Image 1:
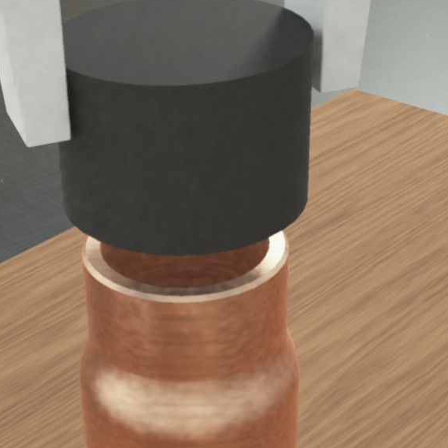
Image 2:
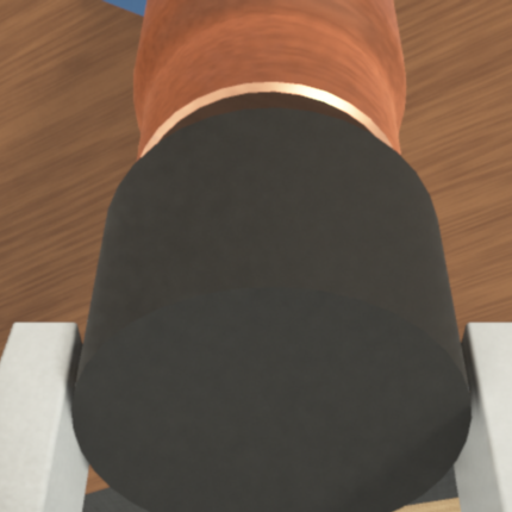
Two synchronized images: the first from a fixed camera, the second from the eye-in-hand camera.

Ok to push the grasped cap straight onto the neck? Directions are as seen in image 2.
Yes. It's lined up and straight, so guide it straight on.
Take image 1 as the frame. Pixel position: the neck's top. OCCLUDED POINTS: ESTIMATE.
[184, 242]
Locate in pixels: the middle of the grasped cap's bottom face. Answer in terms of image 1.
[184, 194]
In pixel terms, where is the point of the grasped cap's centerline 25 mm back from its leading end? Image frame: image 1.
[180, 62]
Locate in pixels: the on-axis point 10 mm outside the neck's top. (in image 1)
[183, 194]
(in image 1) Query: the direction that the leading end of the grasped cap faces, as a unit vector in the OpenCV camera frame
[0.06, 0.86, 0.51]
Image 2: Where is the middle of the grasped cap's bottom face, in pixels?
[271, 258]
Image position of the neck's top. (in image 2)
[269, 213]
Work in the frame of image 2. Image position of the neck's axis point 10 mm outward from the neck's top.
[269, 261]
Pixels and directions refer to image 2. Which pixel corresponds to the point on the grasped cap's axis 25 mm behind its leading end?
[271, 402]
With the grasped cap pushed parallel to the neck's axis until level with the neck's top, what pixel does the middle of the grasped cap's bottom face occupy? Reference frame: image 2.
[271, 212]
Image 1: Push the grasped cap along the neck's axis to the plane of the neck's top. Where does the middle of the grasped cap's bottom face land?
[185, 241]
